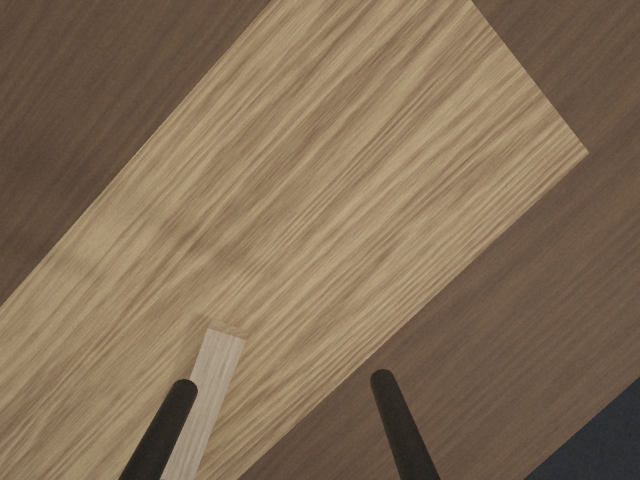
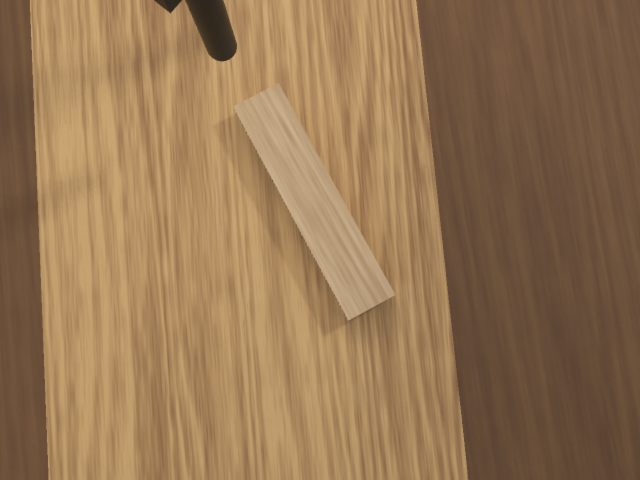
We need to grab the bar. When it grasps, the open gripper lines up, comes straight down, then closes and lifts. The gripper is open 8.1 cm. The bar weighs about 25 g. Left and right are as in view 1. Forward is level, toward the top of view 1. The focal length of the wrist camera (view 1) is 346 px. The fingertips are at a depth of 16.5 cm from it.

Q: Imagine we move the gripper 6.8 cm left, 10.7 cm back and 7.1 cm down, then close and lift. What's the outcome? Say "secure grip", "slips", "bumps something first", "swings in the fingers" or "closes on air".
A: secure grip
